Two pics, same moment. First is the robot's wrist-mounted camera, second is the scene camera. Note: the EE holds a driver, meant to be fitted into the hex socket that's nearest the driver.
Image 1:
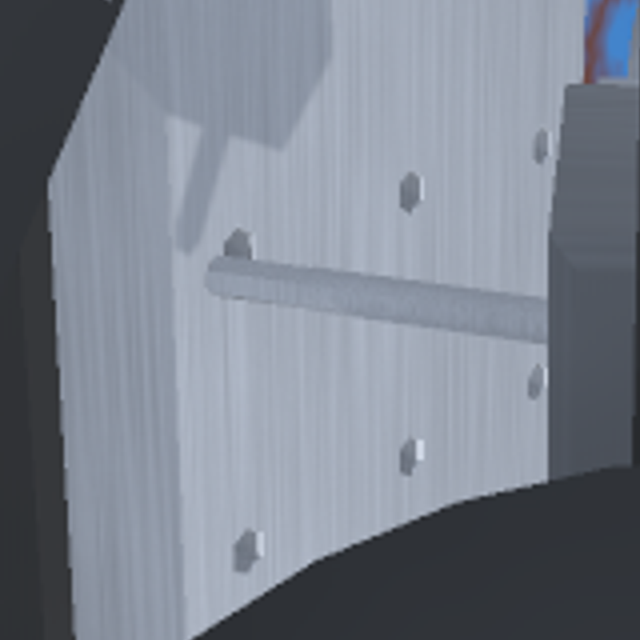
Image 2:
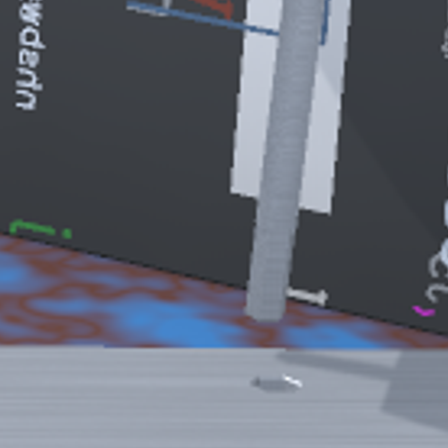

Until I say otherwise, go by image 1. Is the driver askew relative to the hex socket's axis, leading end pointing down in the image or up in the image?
down
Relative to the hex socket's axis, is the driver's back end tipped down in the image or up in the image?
up
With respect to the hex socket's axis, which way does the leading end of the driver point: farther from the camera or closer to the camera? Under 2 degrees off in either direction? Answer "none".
closer
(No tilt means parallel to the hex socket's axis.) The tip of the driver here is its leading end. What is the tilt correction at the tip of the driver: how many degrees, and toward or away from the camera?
6° away from the camera
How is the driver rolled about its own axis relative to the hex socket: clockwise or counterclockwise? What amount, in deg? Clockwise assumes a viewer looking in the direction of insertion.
Hard to tell from this view: probably between 19 degrees clockwise and 19 degrees counterclockwise. I'd look again from closer, or from another side.
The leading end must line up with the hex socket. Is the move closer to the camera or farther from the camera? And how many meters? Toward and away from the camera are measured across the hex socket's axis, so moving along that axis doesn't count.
farther, 0.0084 m
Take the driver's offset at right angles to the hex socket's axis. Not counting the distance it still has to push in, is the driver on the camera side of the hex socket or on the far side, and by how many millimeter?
On the camera side, 8.4 mm.
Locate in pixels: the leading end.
(215, 275)
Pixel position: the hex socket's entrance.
(239, 252)
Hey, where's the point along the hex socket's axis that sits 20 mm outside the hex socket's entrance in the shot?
(416, 283)
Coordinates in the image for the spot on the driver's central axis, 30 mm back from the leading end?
(519, 317)
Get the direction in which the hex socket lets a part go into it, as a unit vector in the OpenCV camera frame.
[-0.90, -0.17, 0.41]
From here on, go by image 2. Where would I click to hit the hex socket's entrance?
(276, 383)
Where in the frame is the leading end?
(264, 315)
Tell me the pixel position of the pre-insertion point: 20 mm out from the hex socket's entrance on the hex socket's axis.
(294, 188)
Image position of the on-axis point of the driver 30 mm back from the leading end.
(299, 35)
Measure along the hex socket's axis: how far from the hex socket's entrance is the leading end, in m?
0.0039 m
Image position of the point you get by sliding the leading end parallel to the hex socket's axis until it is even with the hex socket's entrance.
(261, 352)
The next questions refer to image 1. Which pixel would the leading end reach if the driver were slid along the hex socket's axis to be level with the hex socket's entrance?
(180, 269)
